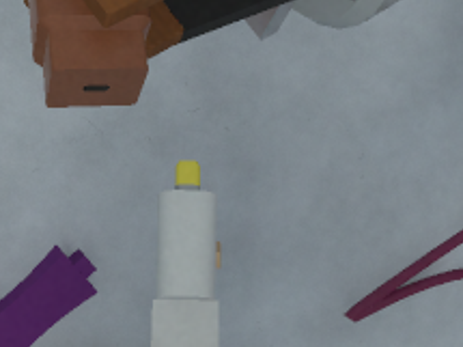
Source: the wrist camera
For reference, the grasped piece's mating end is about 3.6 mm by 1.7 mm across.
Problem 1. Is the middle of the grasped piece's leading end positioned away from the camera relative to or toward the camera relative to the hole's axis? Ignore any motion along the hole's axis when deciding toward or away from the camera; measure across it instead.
Toward
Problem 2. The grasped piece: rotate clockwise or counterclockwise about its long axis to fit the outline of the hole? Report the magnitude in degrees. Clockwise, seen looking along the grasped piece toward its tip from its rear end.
Hard to tell from this view: probably between 49° clockwise and 8° clockwise. A closer look or another angle would help.
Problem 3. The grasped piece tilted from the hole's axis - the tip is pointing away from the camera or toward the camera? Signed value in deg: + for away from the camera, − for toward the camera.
1
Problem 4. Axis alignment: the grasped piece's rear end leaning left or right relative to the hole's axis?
Left
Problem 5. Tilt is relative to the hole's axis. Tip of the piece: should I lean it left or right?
Left.
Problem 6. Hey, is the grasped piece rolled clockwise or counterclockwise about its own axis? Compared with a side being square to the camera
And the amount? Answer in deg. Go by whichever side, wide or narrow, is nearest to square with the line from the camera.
Unclear from this view: probably between 13° clockwise and 28° counterclockwise. I'd look again from closer, or from another side.
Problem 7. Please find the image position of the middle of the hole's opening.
(96,88)
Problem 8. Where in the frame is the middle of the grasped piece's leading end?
(188,162)
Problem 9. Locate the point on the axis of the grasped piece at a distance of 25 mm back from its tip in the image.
(184,334)
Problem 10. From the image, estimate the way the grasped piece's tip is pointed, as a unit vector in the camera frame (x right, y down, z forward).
[0.02, -0.91, 0.42]
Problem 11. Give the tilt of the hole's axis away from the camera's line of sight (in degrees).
64°
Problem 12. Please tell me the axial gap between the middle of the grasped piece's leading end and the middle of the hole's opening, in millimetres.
16.9 mm
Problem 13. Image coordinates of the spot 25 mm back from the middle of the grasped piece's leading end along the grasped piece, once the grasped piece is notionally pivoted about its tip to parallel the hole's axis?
(214,333)
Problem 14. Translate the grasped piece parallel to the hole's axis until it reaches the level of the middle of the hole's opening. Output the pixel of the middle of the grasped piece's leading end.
(172,61)
